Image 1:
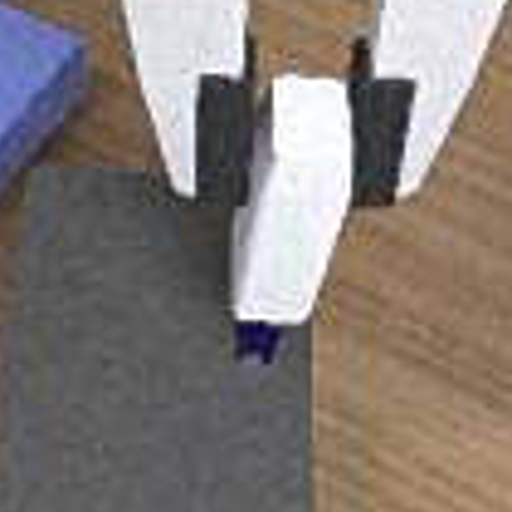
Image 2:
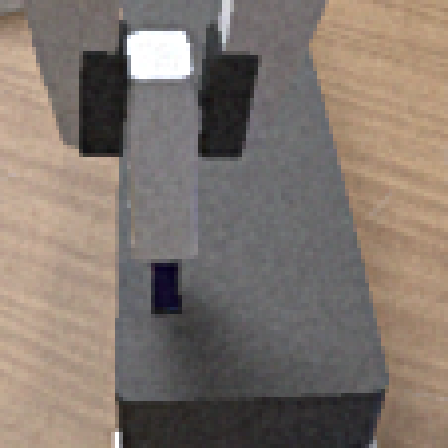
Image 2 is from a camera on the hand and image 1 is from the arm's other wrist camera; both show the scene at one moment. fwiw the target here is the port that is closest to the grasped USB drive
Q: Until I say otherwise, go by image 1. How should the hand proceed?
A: Twist the grasped USB drive 2.1° clockwise, as seen from its rear end. Then guide it straight in.
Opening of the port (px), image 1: [254, 323]
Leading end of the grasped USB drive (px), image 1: [257, 318]
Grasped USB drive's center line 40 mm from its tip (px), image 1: [302, 152]
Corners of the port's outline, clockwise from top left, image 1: [237, 283], [273, 285], [272, 364], [234, 361]
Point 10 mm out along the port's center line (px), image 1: [263, 287]
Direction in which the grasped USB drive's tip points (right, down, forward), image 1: [-0.10, 0.55, 0.83]
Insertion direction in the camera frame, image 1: [-0.10, 0.56, 0.82]
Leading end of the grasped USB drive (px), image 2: [164, 284]
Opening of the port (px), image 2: [165, 287]
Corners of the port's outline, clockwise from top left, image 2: [149, 261], [179, 260], [182, 314], [150, 315]
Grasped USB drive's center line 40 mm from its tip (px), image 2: [160, 90]
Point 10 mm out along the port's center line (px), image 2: [165, 246]
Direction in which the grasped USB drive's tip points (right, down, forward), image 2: [0.06, 0.79, 0.62]
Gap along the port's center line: 1.1 mm
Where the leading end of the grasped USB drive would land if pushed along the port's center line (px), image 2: [164, 288]
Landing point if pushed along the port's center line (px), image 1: [256, 322]
